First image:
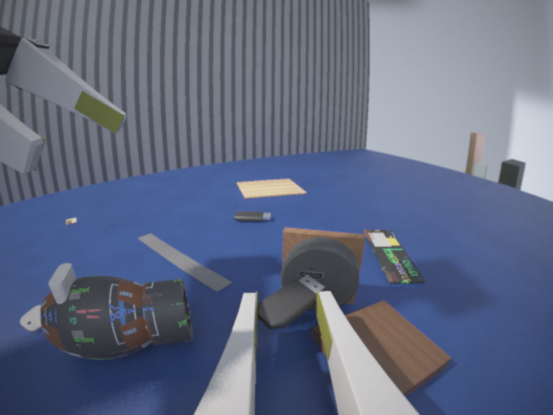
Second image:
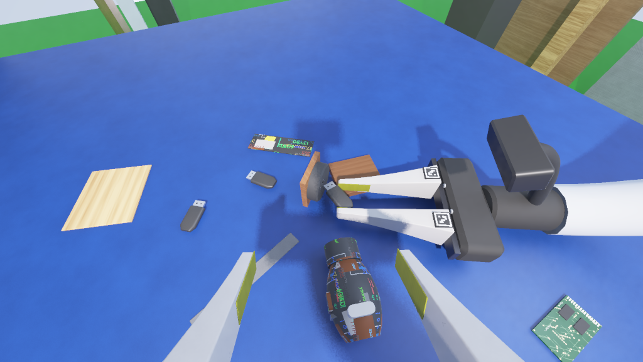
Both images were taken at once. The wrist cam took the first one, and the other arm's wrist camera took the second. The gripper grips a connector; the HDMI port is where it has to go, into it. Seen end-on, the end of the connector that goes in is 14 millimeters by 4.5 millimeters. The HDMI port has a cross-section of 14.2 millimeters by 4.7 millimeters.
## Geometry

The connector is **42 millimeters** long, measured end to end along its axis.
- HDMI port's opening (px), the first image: (311, 275)
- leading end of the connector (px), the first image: (315, 283)
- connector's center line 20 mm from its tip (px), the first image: (292, 299)
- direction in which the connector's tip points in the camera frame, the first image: [0.72, -0.32, 0.62]
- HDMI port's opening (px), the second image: (322, 184)
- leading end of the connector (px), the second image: (327, 184)
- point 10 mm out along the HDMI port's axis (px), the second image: (329, 186)
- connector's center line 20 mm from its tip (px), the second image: (337, 195)
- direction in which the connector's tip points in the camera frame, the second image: [-0.59, -0.69, 0.41]
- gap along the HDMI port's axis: 5.7 mm
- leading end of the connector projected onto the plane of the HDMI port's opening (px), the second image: (323, 183)
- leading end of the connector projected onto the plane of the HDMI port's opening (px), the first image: (316, 277)
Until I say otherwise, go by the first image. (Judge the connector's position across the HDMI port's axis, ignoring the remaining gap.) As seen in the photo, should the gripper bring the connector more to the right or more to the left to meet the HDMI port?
It should bring it more to the left.
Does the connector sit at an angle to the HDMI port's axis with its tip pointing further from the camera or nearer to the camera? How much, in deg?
nearer, 8 degrees
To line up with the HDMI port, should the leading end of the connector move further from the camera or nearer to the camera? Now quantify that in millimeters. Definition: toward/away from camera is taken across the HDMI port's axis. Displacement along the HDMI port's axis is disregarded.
nearer, 1.1 mm
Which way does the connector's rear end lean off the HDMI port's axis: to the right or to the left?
left
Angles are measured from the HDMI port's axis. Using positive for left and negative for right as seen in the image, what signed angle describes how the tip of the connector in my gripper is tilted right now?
-34°
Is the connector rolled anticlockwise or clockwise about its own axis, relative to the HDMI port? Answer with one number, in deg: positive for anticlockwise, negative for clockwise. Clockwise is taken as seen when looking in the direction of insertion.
-8
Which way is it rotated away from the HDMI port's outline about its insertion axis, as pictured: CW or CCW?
CW
